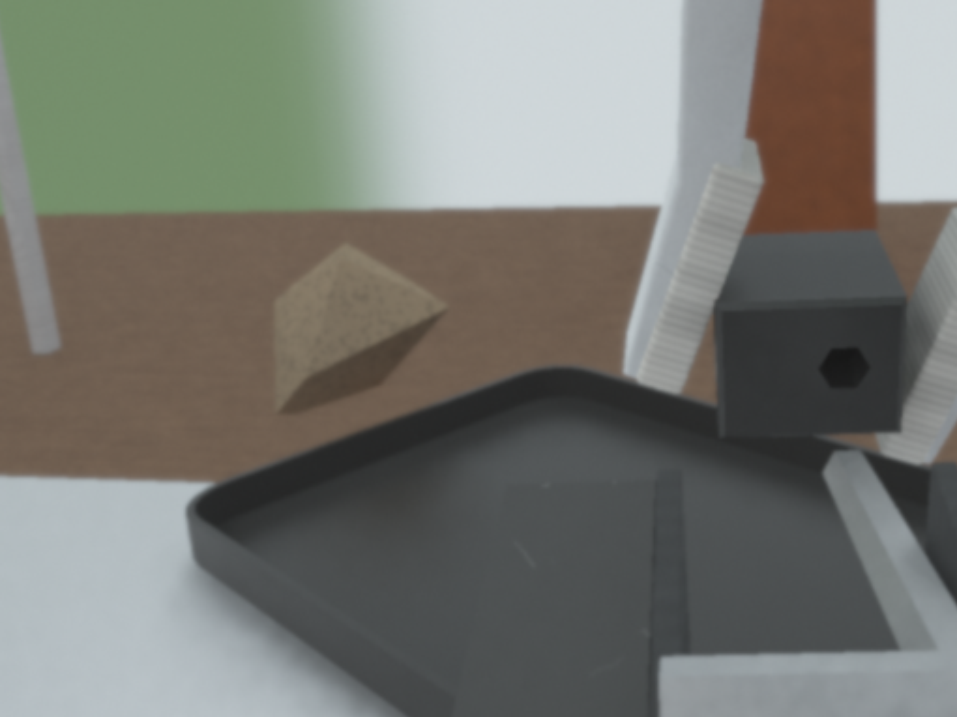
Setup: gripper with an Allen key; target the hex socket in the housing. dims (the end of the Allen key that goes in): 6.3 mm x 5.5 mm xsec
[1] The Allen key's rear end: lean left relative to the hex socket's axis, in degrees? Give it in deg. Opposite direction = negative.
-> -4

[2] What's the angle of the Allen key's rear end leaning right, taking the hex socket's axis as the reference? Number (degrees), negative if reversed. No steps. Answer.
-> +4

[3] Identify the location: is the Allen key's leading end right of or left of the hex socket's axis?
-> left

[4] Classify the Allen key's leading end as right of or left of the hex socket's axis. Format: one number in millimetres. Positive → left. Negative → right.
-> +3.1

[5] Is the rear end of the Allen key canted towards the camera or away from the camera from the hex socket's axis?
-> towards

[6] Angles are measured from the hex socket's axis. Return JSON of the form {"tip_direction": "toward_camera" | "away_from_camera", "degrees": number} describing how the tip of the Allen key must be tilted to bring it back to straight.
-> {"tip_direction": "toward_camera", "degrees": 17}

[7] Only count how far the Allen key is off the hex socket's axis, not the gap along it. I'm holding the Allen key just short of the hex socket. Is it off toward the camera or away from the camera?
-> It's off away from the camera.

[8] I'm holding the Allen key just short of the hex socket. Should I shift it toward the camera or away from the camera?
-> I should shift it toward the camera.
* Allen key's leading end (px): [847, 471]
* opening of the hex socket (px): [844, 368]
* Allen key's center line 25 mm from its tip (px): [880, 533]
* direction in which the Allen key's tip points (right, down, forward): [0.03, -0.07, 1.00]
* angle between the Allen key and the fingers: 22 degrees
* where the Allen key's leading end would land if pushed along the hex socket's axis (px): [838, 435]
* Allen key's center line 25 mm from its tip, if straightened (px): [880, 601]
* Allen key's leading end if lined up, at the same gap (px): [854, 401]
